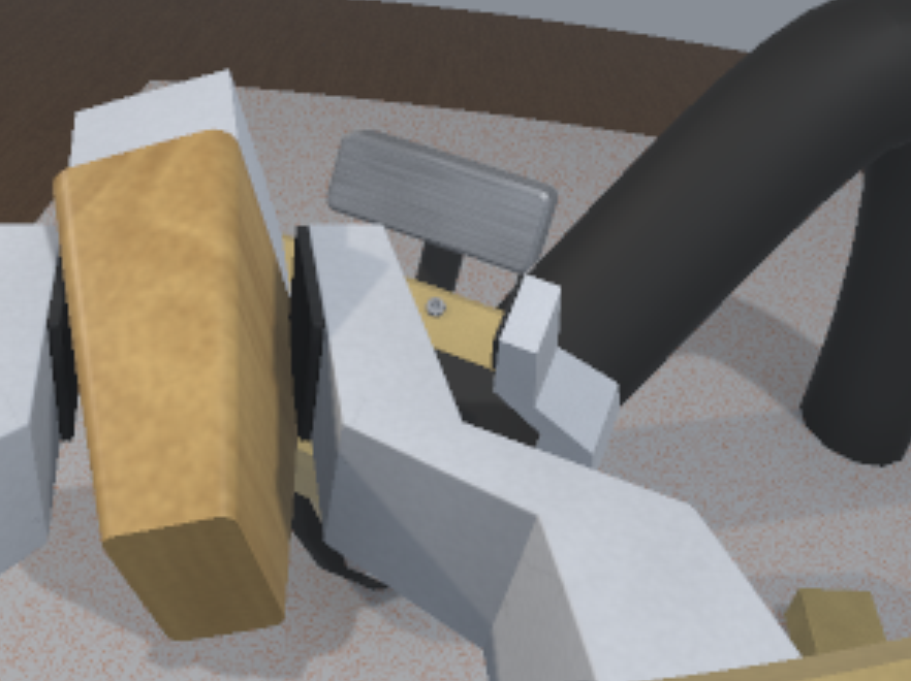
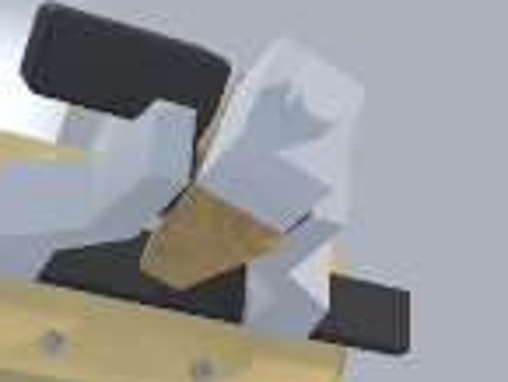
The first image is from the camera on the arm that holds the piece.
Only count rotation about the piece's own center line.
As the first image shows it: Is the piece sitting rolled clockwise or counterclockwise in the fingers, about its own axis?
counterclockwise

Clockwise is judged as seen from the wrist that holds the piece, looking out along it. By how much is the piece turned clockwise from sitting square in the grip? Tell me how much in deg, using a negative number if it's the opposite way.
-17
